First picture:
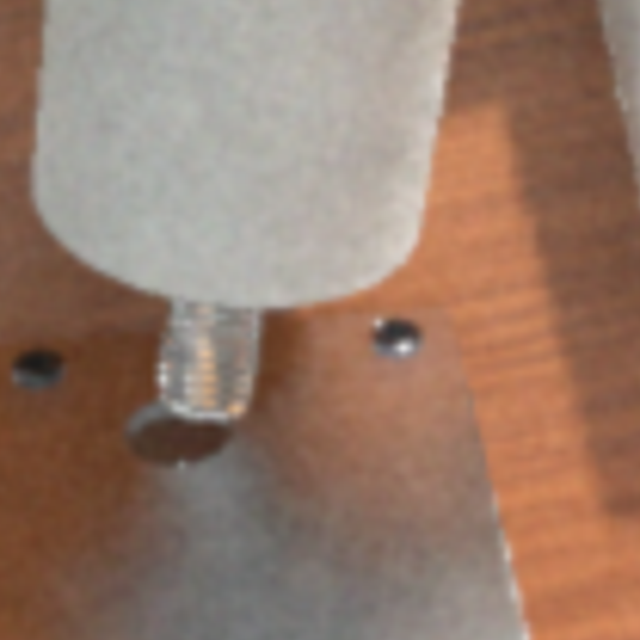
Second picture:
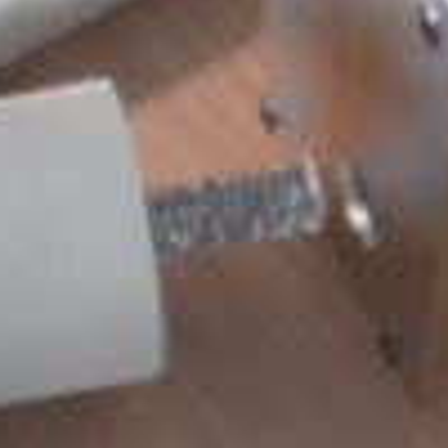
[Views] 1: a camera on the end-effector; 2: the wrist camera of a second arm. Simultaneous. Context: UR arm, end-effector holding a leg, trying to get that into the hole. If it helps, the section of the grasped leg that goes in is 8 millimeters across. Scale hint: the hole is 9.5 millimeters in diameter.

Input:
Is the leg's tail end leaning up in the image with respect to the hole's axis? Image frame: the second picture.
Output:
Yes

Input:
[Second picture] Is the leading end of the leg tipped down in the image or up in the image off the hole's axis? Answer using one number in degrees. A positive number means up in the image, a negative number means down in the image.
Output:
-8

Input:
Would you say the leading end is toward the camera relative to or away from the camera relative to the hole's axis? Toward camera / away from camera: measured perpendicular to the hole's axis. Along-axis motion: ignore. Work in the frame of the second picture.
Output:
Away

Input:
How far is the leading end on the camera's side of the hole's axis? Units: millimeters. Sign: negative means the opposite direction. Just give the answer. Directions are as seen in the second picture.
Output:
-1.2

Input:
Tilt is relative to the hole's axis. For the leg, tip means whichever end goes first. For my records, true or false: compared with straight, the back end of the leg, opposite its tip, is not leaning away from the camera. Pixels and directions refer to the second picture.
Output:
False
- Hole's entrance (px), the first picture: (179,431)
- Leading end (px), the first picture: (204,393)
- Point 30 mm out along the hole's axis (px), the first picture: (150,128)
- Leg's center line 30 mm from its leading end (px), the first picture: (241,81)
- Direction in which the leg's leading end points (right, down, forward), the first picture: [-0.11, 0.79, 0.60]
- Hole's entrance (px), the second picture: (357,201)
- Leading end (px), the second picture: (313,194)
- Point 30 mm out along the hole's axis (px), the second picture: (88,290)
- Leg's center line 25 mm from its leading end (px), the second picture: (79,235)
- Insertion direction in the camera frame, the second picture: [0.94, -0.27, 0.21]
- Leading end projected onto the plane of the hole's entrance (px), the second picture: (347,183)
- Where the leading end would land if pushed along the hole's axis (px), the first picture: (207,429)

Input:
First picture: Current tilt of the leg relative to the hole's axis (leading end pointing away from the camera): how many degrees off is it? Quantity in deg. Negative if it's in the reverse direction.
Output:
0
